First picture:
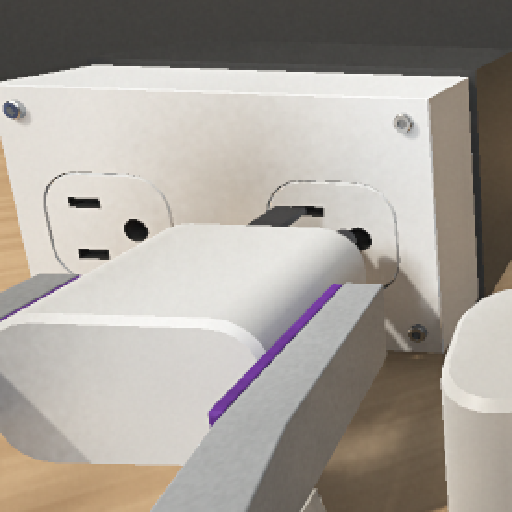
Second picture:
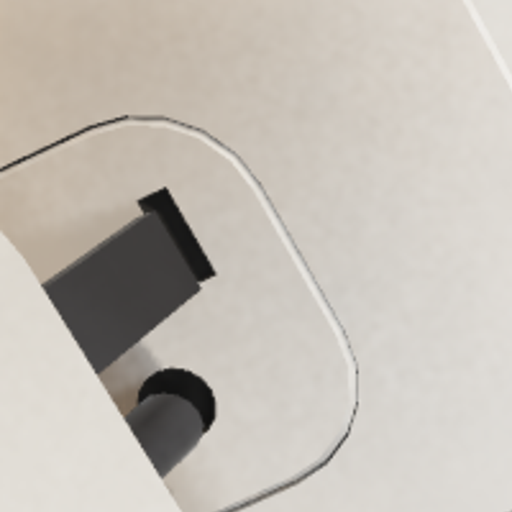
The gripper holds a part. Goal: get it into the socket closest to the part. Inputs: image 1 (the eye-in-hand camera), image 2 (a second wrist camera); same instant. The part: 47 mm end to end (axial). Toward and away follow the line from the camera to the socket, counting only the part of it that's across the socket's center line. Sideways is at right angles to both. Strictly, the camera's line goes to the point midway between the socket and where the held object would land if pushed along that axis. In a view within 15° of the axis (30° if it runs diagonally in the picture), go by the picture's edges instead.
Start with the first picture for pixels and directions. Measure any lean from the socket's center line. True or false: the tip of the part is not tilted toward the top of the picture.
False
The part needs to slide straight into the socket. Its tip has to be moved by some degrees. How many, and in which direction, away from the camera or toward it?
3 degrees, toward the camera.
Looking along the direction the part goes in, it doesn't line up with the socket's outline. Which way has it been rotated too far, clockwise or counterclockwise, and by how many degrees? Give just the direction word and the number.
clockwise 2
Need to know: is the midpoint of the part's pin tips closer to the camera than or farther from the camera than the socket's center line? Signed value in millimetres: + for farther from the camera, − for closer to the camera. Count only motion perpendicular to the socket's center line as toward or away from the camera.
-1.9
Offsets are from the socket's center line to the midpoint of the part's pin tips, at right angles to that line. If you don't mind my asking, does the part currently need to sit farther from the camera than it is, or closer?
farther
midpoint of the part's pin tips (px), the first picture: x=318, y=237
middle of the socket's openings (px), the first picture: x=333, y=238
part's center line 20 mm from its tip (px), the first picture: x=257, y=288
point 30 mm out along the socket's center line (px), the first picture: x=232, y=317
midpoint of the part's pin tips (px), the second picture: x=128, y=350
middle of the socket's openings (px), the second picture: x=135, y=335
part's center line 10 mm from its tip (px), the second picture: x=40, y=423
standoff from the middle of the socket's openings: 5.3 mm
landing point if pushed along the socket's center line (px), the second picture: x=172, y=319
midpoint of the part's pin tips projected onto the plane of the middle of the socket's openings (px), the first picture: x=332, y=226
